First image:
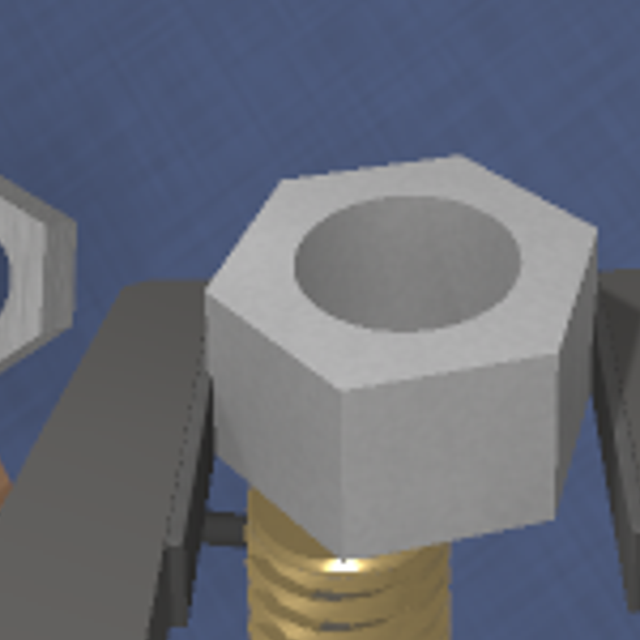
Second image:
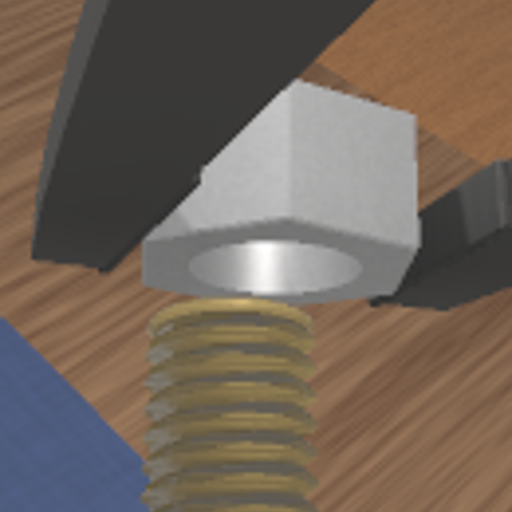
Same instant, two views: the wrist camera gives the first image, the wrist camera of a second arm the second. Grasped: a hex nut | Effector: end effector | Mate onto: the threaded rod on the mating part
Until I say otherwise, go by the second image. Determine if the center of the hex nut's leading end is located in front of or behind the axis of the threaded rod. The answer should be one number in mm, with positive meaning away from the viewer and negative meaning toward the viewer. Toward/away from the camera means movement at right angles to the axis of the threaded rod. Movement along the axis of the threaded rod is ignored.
2.0
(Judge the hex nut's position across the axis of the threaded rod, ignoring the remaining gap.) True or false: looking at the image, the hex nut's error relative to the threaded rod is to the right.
True
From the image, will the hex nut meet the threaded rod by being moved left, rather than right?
Yes
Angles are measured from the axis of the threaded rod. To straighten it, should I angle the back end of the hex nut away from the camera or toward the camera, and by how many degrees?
Away from the camera, 2 degrees
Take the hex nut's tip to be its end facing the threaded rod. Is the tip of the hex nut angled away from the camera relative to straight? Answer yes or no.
yes
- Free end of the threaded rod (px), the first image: [348, 491]
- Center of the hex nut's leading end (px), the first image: [408, 417]
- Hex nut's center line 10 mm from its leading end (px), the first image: [408, 301]
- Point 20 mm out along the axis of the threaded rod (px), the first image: [345, 251]
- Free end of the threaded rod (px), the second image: [231, 321]
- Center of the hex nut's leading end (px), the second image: [275, 269]
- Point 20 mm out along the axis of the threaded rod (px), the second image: [233, 126]
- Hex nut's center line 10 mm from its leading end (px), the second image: [276, 171]
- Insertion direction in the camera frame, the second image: [0.01, 0.88, -0.48]
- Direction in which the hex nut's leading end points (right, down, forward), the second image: [-0.01, 0.90, -0.44]
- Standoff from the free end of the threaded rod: 5.8 mm
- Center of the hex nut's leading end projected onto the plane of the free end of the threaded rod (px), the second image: [275, 327]
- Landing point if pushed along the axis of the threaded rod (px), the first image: [408, 485]
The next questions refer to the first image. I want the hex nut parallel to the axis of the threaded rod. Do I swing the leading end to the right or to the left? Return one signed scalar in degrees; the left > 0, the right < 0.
0
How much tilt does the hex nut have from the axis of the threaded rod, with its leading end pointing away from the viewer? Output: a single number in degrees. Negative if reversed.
3
